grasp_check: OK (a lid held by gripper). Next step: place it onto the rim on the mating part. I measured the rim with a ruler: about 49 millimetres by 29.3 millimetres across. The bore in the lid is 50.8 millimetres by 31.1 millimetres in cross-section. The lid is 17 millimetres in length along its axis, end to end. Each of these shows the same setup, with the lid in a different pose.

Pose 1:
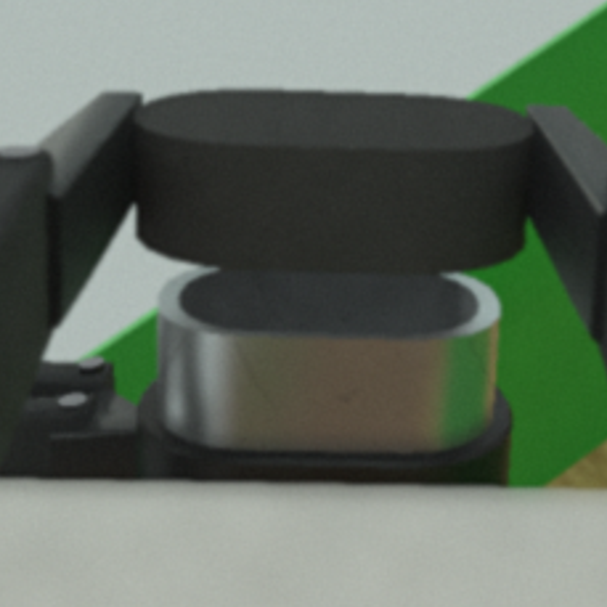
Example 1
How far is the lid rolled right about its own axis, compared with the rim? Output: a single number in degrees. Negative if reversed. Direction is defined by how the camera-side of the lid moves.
0
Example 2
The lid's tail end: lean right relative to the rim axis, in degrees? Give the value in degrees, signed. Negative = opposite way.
0
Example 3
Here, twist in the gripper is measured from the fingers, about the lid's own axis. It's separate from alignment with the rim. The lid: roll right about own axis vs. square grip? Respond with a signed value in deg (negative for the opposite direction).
0
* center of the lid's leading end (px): (331, 230)
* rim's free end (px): (329, 297)
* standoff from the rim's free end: 10.2 mm

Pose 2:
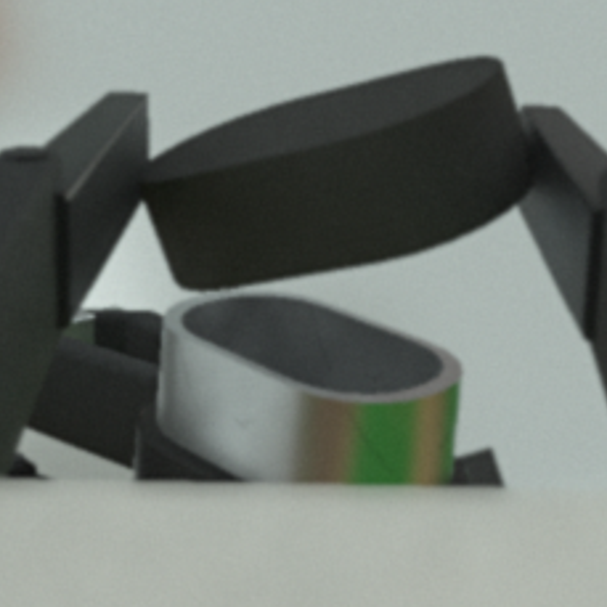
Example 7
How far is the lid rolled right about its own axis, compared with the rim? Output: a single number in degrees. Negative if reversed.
18
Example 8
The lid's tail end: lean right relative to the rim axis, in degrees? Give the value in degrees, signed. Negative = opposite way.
-24
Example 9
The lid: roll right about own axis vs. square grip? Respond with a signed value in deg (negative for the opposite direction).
-25
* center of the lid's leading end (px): (352, 225)
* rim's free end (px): (308, 339)
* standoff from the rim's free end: 19.3 mm

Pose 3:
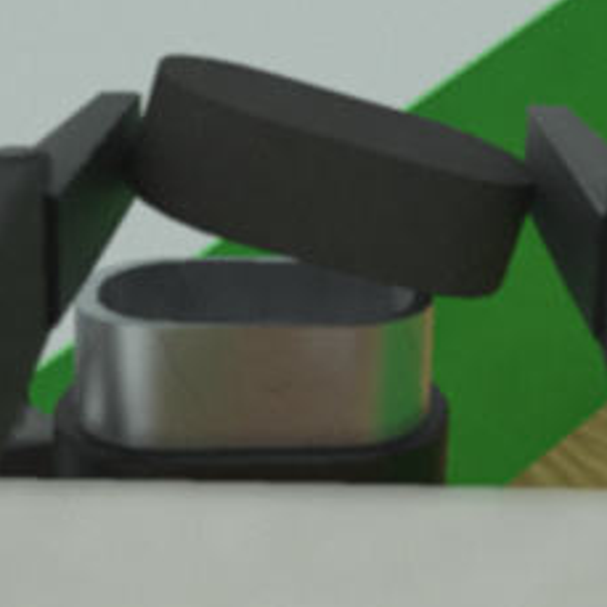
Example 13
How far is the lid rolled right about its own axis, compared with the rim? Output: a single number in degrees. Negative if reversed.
1
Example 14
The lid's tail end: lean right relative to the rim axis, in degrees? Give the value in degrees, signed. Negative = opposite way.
16
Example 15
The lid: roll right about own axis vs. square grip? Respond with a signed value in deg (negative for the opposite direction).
5
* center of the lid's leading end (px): (316, 226)
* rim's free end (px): (256, 289)
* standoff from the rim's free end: 7.5 mm

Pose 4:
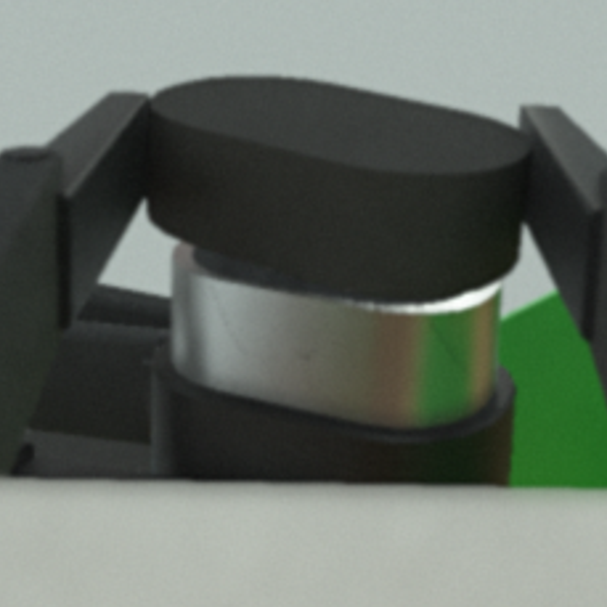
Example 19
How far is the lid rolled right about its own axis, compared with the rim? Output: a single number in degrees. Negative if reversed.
-7
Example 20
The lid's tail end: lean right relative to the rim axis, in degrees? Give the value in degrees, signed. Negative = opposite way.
2
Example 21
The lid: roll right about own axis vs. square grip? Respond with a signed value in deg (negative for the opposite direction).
-31
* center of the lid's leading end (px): (329, 230)
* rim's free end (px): (335, 261)
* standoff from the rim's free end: 5.6 mm

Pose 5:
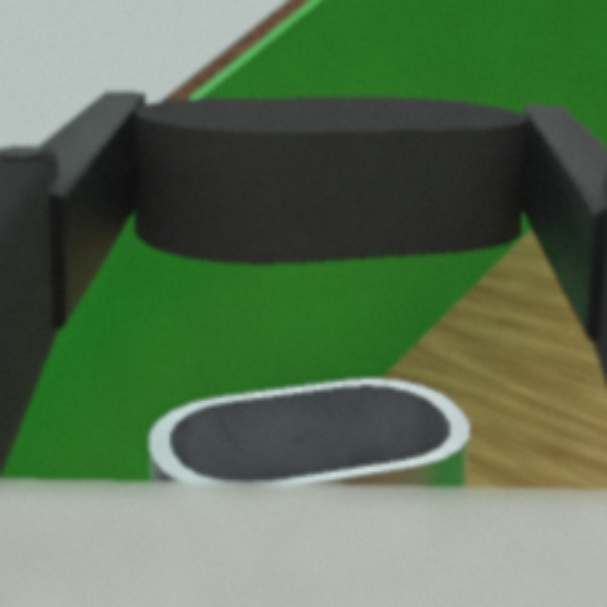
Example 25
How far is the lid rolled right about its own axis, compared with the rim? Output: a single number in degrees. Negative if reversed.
2
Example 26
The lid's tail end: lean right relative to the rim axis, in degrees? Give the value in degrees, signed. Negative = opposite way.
0
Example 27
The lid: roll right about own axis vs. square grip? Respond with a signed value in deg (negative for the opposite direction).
21
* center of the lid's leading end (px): (332, 228)
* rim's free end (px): (312, 429)
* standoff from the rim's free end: 34.2 mm

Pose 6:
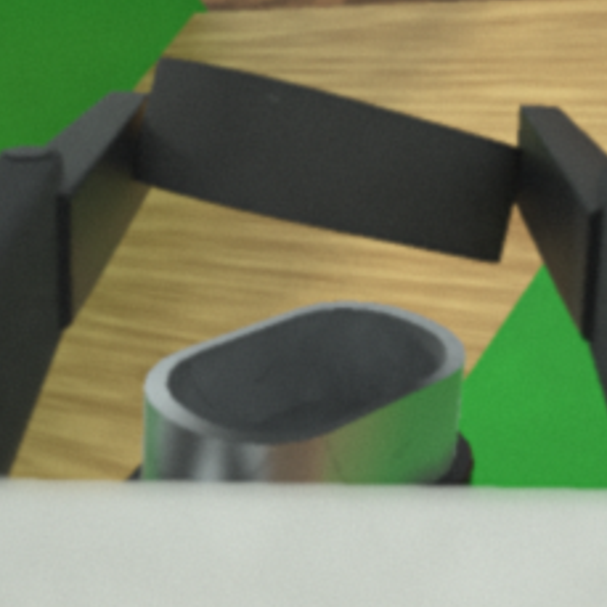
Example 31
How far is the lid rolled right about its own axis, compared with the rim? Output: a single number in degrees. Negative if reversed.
-16
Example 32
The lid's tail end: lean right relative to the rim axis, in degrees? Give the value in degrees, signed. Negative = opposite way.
10
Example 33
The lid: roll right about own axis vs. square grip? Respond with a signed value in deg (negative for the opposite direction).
33
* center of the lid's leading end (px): (320, 222)
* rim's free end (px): (313, 363)
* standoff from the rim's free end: 18.8 mm

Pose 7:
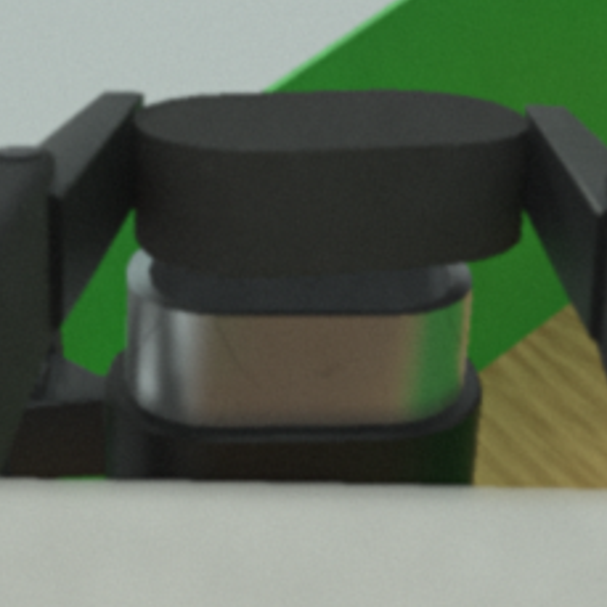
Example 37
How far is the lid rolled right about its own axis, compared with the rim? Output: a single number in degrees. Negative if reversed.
10
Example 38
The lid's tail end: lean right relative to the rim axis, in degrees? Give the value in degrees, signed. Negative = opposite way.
-1
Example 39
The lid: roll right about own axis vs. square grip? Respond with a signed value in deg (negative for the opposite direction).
16
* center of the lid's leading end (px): (331, 230)
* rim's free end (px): (302, 270)
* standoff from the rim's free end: 6.3 mm

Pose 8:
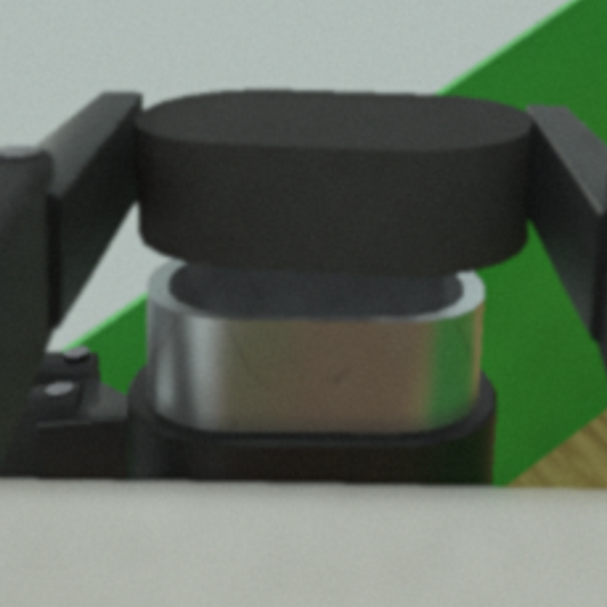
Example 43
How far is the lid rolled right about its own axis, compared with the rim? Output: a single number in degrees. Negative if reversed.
-12
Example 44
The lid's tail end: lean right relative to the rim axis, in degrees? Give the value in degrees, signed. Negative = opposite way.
-2
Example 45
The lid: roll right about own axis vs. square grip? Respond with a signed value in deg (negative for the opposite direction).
-10
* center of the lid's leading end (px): (334, 230)
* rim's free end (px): (317, 282)
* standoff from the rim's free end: 9.2 mm
